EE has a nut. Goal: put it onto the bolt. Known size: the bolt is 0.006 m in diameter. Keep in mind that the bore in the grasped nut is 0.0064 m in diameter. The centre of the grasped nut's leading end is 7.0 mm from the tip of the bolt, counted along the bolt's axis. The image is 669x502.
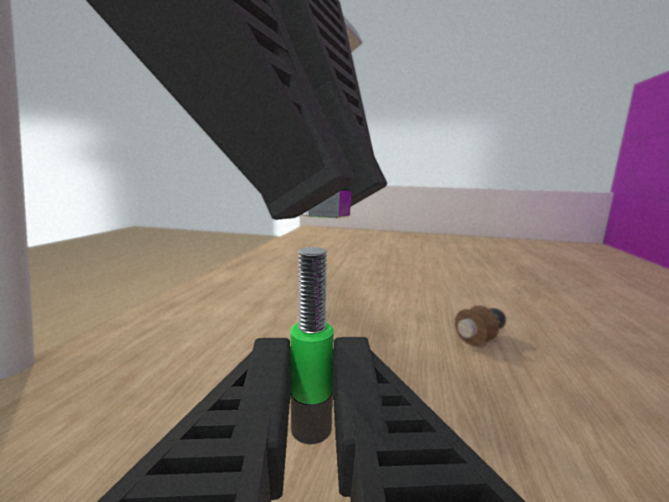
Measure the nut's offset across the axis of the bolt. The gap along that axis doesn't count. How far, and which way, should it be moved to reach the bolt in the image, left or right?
2 mm left
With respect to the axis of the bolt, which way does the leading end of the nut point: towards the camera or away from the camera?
Towards
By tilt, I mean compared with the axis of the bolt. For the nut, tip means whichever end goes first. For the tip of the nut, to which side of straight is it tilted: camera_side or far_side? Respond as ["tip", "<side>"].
["tip", "camera_side"]
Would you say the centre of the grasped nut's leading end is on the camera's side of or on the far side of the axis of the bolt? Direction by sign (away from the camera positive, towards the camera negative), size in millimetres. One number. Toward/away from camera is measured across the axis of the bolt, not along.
1
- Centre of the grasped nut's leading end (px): (322, 215)
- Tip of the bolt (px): (312, 250)
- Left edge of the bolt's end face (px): (298, 250)
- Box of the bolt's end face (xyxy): [298, 246, 326, 254]
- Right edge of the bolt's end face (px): (327, 250)
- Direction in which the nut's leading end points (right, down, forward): [-0.05, 0.98, 0.18]
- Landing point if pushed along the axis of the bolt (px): (322, 249)
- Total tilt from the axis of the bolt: 5°
